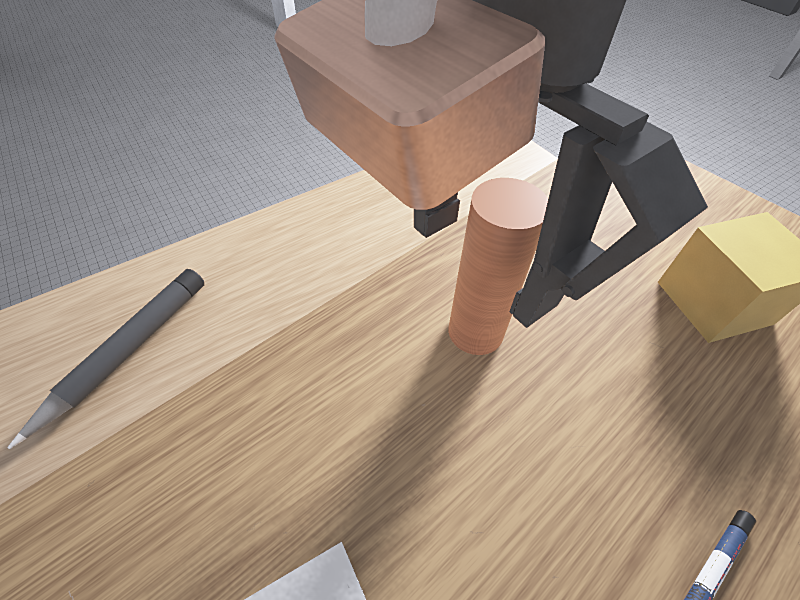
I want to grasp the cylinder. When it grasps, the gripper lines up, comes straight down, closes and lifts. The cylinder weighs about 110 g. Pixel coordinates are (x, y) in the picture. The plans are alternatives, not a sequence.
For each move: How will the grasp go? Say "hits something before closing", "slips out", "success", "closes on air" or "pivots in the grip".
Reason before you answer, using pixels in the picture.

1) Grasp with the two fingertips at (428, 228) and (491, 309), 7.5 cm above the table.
Way in: clear.
The fingers overlap it by 3.5 cm from their tips.
They meet a corner or a slope.
That's too steep for friction to hold.
Answer: slips out

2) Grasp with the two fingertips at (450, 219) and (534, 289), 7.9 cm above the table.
Way in: clear.
The fingers overlap it by 3.1 cm from their tips.
Width at the pads: 3.6 cm
Once gripped, the pads press on it head-on.
Weight: about 110 g
Center of mass: (490, 277), 0.7 cm horizontally from the middle of where it's gripped
The pads can hold that.
Answer: success
